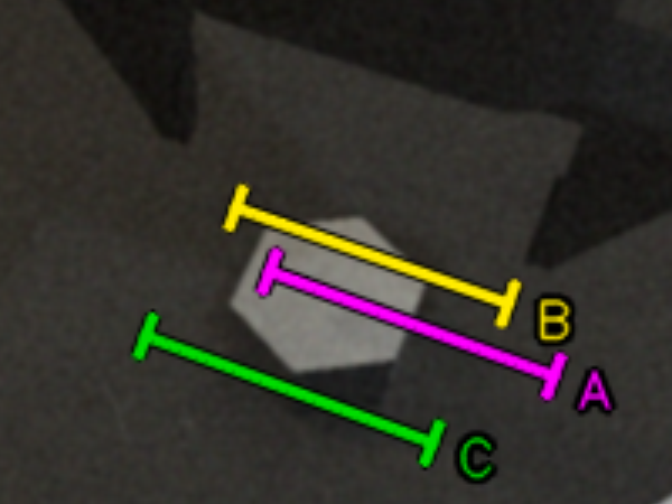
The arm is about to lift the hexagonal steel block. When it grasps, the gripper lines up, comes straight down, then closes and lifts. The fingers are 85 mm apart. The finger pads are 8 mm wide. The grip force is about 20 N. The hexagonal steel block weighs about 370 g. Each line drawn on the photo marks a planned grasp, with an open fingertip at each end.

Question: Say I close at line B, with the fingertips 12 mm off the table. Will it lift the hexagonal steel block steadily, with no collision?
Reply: No.
